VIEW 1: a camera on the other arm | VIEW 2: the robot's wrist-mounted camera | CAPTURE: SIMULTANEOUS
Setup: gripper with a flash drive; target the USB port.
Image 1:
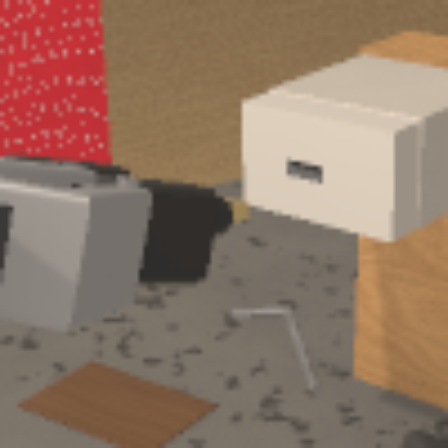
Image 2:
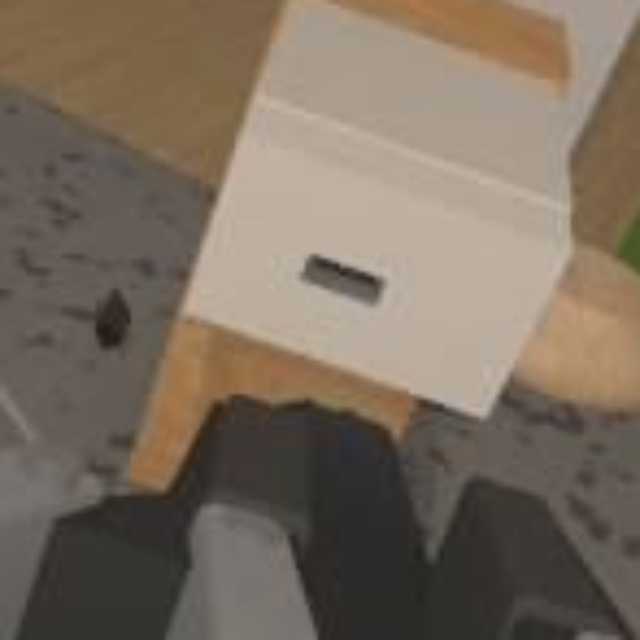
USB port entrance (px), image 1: (303, 171)
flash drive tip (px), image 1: (229, 206)
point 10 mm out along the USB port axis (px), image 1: (283, 180)
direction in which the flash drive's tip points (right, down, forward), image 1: [0.66, -0.23, 0.72]
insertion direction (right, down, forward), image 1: [0.73, -0.37, 0.57]
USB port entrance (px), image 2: (343, 280)
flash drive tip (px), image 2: (319, 403)
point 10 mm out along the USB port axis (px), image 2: (337, 312)
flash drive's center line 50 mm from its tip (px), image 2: (358, 615)
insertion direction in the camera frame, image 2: [0.17, -0.57, 0.80]
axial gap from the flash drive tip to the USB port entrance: 34.2 mm
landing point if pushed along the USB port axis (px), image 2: (342, 280)
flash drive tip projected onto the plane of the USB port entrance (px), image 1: (303, 171)
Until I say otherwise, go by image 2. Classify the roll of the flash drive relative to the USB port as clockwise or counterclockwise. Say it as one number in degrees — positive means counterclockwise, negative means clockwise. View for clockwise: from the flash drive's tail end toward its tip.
0
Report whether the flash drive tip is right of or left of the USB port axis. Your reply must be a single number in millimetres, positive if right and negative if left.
0.0
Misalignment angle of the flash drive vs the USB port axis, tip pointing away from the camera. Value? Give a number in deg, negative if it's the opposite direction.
10
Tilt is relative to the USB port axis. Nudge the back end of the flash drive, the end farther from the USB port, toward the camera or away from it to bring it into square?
Away from it
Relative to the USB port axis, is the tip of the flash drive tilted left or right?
left
